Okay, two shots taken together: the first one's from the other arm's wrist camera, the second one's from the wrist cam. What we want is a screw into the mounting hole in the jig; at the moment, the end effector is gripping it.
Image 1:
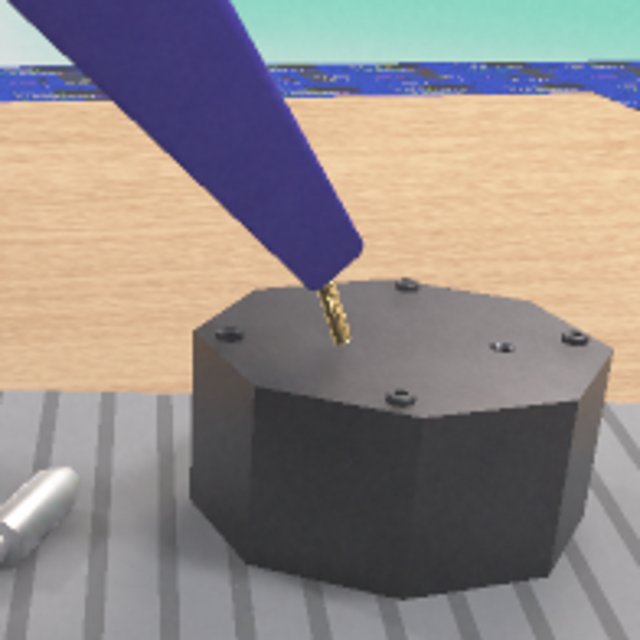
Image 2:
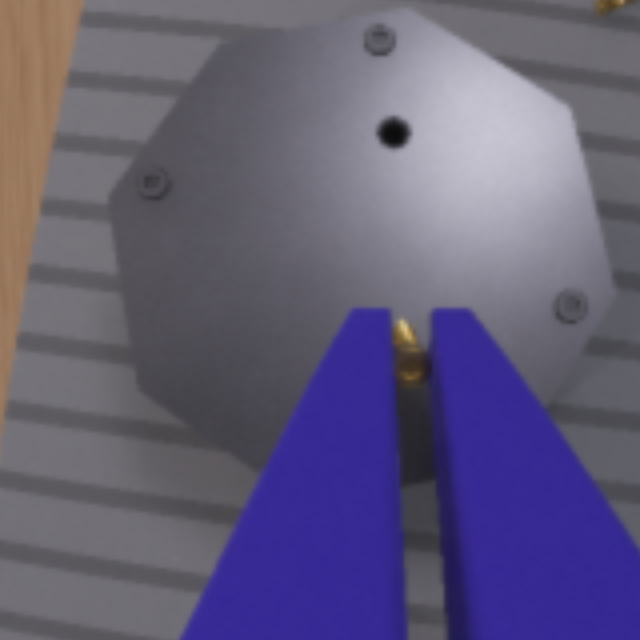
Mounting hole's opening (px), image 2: (394, 132)
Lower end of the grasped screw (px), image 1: (342, 341)
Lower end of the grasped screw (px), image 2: (403, 332)
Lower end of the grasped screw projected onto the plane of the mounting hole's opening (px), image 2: (402, 334)
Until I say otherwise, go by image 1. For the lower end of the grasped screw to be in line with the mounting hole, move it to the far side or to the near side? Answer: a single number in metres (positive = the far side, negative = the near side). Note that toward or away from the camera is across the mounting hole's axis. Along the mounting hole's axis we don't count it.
0.0126
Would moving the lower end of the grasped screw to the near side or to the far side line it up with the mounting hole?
Far side
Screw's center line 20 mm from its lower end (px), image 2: (410, 363)
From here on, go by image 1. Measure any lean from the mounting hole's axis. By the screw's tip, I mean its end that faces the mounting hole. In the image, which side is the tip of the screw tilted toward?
Right
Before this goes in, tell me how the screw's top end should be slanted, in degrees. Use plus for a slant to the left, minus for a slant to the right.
-20°
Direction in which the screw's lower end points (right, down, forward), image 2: [-0.01, -0.22, 0.98]
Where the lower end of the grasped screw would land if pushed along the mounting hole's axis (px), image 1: (341, 352)
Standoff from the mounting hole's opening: 0.0025 m
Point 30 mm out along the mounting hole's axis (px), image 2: (399, 70)
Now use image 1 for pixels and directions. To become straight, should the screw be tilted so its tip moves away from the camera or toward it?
It should be tilted so its tip moves toward the camera.
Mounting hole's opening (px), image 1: (502, 347)
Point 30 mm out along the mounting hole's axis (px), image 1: (522, 204)
